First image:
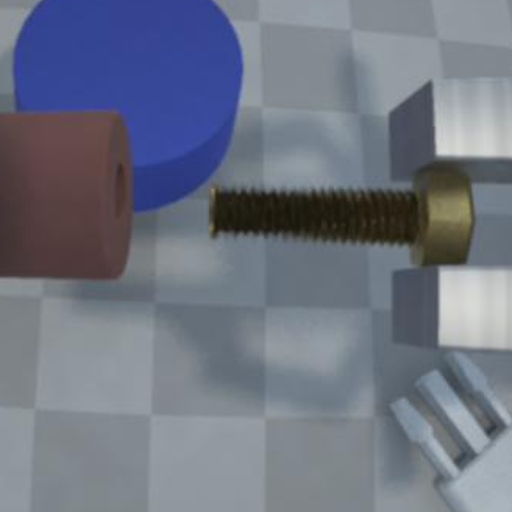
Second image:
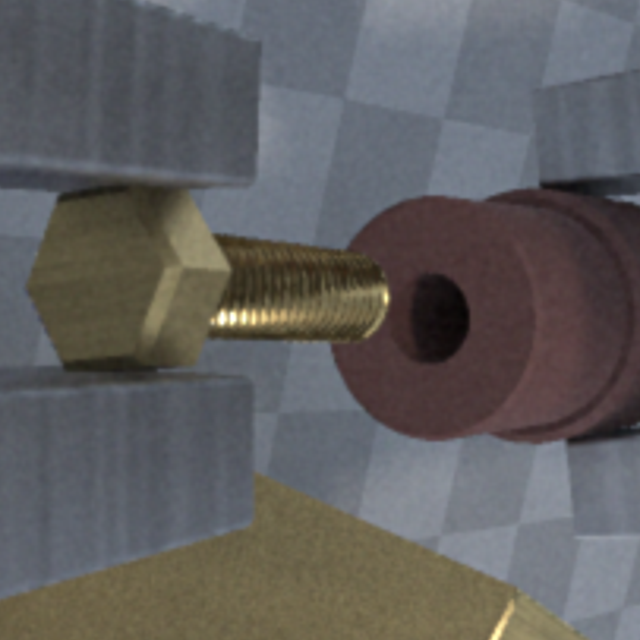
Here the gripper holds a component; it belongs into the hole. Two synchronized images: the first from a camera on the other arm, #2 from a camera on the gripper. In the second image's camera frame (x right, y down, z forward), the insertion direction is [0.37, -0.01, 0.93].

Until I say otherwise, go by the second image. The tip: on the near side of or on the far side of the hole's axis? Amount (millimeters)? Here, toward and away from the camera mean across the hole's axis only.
far side, 1 mm
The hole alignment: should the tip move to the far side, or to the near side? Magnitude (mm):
near side, 1 mm
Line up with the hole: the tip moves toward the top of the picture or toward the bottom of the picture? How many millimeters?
down, 1 mm
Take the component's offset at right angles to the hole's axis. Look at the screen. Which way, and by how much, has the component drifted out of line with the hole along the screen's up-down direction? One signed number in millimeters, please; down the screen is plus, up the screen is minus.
-1 mm
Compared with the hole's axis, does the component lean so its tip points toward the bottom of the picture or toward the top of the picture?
down
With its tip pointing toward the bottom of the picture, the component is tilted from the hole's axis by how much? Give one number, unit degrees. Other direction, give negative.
2
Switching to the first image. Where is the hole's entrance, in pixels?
(120, 195)
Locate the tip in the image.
(210, 210)
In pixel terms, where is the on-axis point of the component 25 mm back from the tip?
(459, 220)
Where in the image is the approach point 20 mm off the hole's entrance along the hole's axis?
(323, 195)
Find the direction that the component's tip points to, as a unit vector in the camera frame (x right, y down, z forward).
[-0.99, -0.04, 0.12]
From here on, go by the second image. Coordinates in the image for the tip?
(351, 296)
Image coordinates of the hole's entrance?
(428, 318)
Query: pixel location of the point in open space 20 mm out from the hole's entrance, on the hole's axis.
(264, 322)
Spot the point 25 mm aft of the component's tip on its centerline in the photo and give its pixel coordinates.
(97, 277)
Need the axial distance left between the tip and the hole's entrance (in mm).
9 mm
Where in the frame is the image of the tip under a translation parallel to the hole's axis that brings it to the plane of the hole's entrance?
(418, 296)
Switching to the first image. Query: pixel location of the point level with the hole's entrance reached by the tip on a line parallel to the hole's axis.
(121, 210)
